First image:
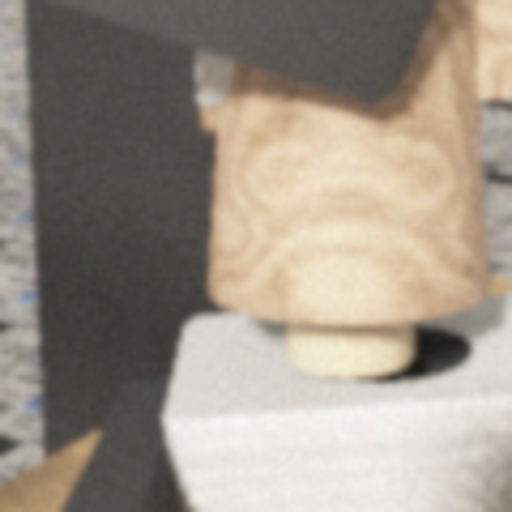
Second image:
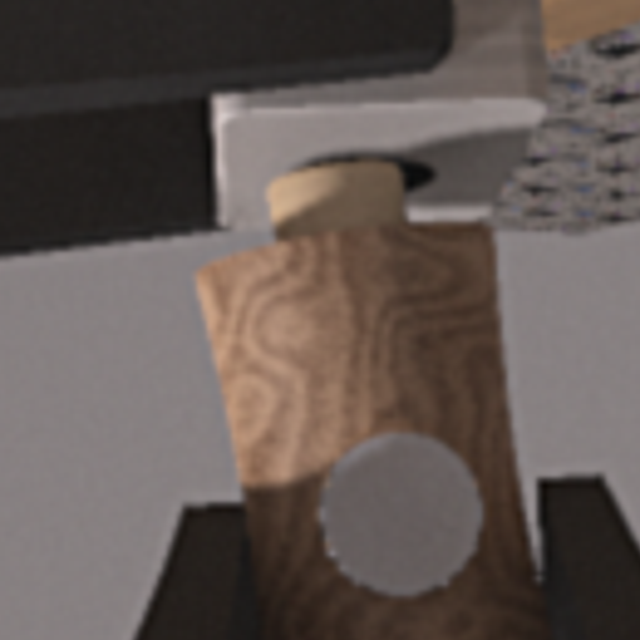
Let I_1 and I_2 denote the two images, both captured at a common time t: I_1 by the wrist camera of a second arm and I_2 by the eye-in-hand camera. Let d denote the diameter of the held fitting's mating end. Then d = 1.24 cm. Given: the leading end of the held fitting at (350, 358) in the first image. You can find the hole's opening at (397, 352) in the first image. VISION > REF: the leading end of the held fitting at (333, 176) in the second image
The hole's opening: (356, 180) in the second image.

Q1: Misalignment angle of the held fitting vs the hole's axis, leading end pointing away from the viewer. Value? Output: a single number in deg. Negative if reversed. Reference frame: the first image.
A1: -5.1
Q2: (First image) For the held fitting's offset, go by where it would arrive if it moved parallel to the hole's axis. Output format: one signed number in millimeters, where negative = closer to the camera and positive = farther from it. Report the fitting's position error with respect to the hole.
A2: -3
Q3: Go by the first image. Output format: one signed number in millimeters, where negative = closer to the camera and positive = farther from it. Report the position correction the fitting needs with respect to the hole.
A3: 3
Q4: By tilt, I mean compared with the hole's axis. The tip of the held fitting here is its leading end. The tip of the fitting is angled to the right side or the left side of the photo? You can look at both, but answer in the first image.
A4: It is angled to the left side.
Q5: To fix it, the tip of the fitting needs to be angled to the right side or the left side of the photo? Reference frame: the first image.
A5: It needs to be angled to the right side.
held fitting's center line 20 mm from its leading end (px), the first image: (349, 157)
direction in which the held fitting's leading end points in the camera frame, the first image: [0.01, 0.99, 0.15]
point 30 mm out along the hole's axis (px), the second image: (380, 497)
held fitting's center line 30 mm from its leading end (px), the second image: (383, 501)
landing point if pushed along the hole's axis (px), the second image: (332, 168)
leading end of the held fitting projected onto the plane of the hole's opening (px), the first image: (351, 366)
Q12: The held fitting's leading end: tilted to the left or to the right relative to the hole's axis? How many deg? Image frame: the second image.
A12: left, 4.7°
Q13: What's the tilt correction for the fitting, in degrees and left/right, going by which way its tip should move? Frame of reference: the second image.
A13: 4.7° right
